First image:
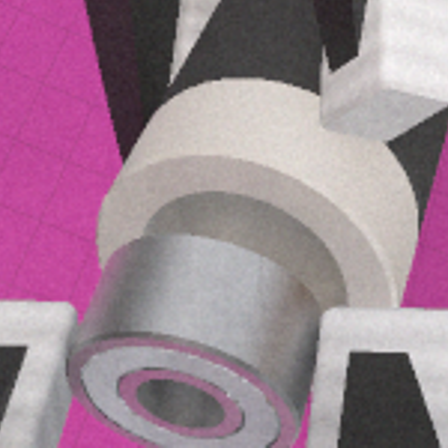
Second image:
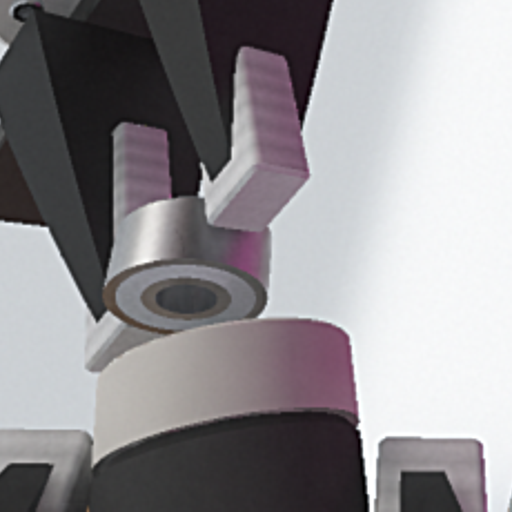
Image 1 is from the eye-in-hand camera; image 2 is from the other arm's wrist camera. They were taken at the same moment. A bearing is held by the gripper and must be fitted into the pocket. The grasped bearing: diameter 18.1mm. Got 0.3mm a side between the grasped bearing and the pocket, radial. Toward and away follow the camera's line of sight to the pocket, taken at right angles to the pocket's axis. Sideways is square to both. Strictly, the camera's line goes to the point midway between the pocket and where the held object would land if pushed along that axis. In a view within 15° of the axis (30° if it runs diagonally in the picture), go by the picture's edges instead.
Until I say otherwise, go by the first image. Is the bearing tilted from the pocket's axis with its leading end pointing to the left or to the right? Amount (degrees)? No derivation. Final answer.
Left, 6 degrees

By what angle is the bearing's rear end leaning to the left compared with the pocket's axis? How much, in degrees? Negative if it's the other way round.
-6

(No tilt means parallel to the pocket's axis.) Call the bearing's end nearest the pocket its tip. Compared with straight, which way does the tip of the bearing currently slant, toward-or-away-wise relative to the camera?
Toward the camera

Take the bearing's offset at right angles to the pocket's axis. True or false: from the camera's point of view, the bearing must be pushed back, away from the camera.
True

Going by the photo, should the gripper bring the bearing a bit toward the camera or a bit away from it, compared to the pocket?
A bit away from the camera, 5 mm.
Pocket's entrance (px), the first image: (241, 278)
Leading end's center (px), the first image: (213, 302)
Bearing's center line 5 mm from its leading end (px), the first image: (191, 371)
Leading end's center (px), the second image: (186, 299)
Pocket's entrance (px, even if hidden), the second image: (228, 360)
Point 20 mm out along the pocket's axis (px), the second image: (222, 184)
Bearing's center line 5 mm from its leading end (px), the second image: (192, 255)
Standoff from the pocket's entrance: 0.006 m
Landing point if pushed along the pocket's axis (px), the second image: (186, 361)
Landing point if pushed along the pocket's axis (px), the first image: (243, 235)

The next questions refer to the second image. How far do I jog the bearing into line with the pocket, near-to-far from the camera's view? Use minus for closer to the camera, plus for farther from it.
+2 mm

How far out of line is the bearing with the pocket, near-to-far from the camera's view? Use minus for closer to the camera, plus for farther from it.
-2 mm
